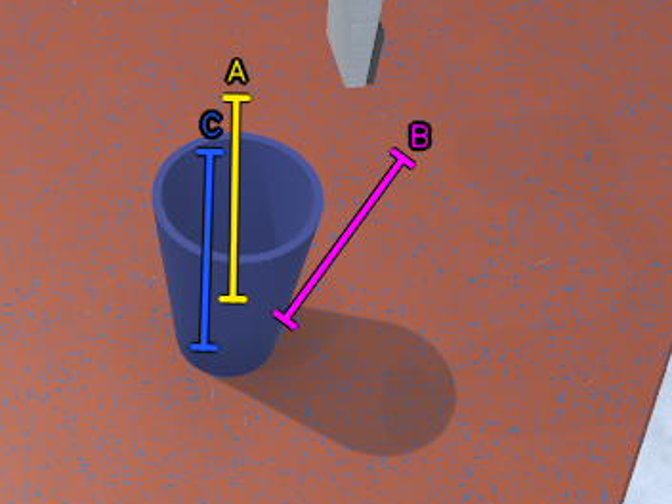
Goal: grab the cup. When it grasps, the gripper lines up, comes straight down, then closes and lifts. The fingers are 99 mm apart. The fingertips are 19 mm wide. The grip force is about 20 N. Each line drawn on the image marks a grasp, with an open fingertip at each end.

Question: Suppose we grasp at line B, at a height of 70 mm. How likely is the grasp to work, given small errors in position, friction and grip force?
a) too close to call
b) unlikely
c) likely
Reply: b
